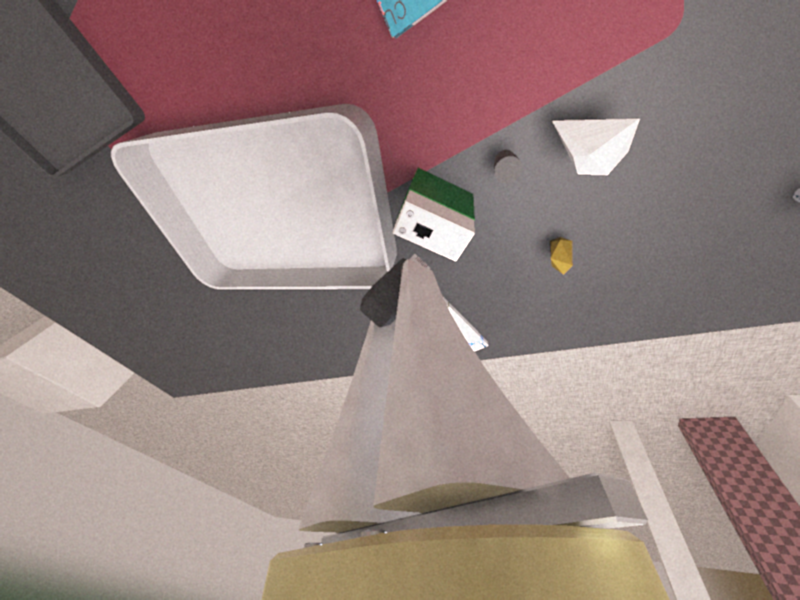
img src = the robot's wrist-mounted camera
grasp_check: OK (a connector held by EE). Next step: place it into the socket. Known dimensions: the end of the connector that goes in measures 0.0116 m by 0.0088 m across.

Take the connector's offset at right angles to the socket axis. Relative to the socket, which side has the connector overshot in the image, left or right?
Right
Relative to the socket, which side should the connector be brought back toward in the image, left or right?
Left
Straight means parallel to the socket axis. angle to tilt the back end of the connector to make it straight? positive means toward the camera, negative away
-5°
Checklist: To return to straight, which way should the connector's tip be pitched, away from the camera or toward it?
The tip should be pitched 5° toward the camera.
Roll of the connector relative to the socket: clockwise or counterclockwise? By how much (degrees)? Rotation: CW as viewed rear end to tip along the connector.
Clockwise, 11 deg
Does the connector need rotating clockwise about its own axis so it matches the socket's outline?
No
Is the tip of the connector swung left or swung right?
It's swung right.
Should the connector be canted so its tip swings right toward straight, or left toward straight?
Left
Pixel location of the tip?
(419, 264)
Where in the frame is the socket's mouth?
(423, 230)
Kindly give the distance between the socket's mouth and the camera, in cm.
19.2 cm
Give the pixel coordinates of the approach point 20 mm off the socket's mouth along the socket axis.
(419, 246)
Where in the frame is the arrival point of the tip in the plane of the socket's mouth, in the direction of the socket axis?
(426, 231)
